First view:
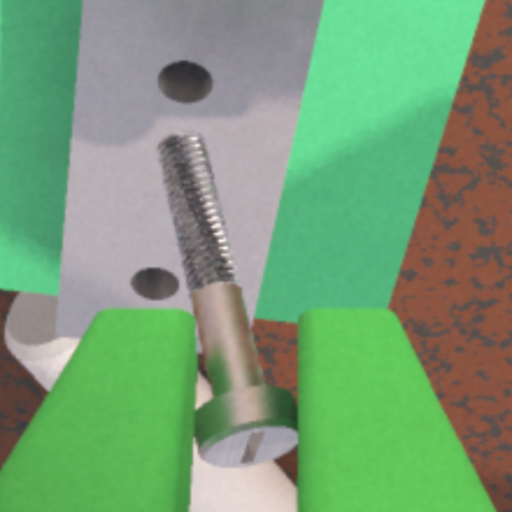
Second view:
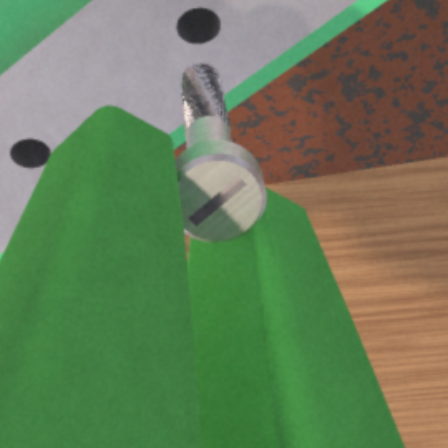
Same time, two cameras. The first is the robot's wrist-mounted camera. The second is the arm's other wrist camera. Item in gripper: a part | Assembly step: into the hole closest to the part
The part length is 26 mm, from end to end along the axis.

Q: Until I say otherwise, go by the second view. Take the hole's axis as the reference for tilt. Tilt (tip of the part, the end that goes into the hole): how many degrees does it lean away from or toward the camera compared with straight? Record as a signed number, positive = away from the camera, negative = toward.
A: 19.9°

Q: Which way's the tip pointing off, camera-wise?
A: Away from the camera.
